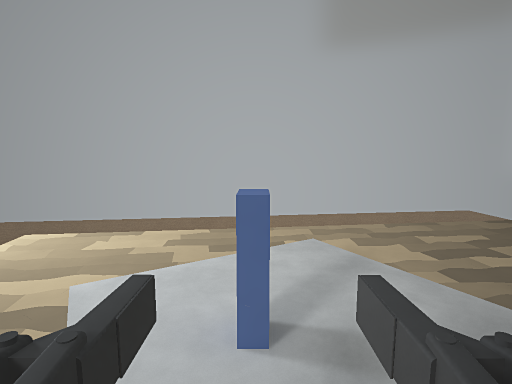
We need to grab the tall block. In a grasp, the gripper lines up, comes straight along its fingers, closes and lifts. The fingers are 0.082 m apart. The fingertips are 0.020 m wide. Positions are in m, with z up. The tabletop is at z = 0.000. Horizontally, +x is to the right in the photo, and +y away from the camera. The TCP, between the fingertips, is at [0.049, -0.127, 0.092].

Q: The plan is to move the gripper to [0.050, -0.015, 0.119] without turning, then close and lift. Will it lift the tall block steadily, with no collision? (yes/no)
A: yes

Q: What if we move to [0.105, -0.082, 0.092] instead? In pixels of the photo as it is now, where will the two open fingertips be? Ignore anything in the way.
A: [282, 259] and [428, 259]

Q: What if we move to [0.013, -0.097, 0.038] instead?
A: [111, 365] and [264, 365]
